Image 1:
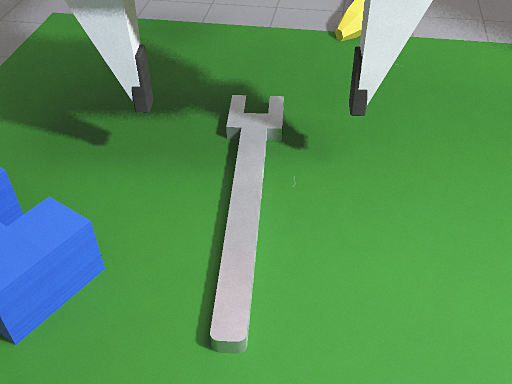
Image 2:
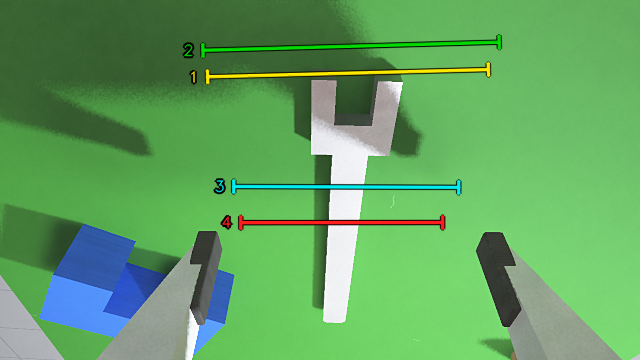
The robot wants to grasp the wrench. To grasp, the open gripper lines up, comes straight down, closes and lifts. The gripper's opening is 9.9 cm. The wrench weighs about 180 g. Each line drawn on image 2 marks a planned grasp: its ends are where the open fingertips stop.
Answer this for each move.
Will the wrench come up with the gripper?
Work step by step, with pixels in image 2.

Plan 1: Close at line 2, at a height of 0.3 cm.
Open fingertips: [202, 50] and [499, 42]
Way in: clear.
Between the pads: nothing. They close 0.5 cm to the side of it.
Answer: No.
